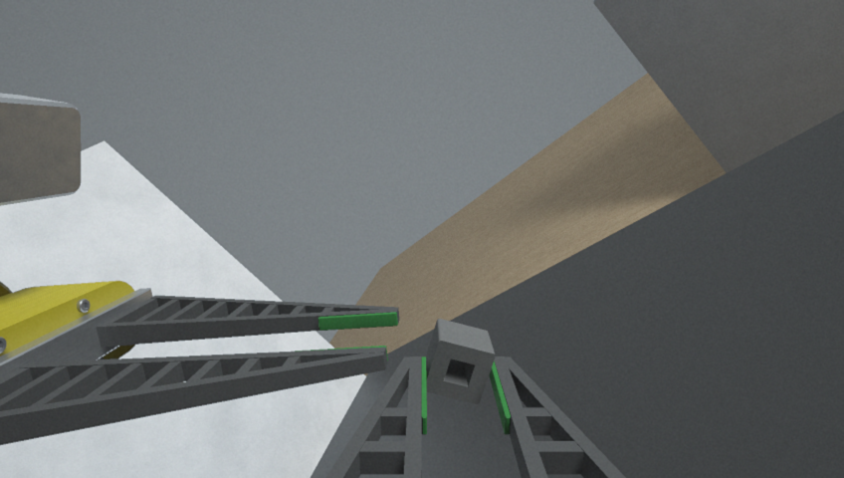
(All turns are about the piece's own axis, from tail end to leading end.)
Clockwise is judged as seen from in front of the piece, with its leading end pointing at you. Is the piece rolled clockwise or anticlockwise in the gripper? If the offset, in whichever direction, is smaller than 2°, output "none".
anticlockwise

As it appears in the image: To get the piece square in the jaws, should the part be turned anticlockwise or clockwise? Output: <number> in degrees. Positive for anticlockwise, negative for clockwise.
16

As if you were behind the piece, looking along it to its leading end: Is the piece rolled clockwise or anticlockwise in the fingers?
clockwise

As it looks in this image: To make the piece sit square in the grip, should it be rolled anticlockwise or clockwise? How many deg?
anticlockwise, 16°

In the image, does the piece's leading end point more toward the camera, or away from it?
away
